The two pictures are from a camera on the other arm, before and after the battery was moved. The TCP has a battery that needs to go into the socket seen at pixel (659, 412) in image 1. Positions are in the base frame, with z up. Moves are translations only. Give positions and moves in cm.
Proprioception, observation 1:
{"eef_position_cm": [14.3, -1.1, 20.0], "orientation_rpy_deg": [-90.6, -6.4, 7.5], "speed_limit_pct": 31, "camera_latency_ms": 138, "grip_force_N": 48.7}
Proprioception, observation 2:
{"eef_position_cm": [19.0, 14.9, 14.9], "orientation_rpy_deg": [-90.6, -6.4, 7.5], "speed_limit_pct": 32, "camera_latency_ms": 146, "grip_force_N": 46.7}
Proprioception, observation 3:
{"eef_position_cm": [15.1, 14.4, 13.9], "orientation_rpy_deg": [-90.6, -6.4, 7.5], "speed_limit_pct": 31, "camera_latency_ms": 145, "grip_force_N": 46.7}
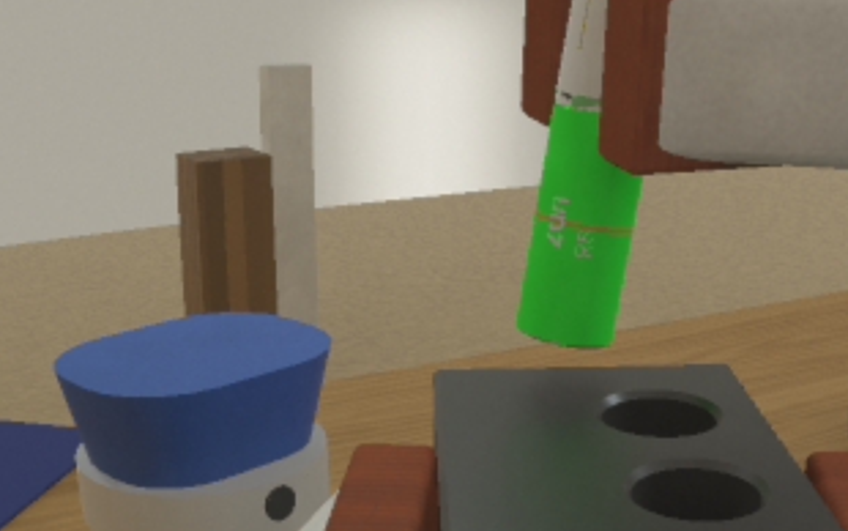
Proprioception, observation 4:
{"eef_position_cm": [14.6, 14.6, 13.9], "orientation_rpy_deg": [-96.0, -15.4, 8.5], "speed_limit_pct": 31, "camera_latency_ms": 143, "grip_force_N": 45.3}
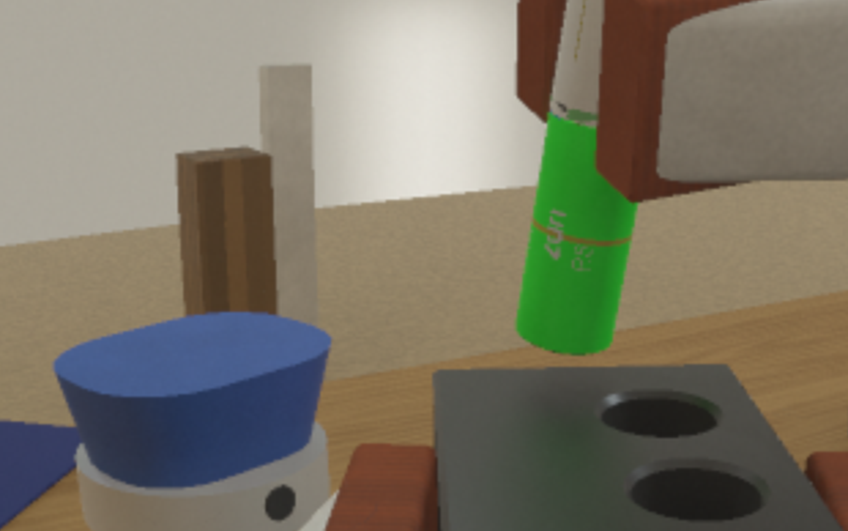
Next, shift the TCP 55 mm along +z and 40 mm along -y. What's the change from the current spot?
[0.0, -4.0, 5.5]
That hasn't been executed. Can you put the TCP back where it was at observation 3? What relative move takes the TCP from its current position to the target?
[0.5, -0.2, 0.0]
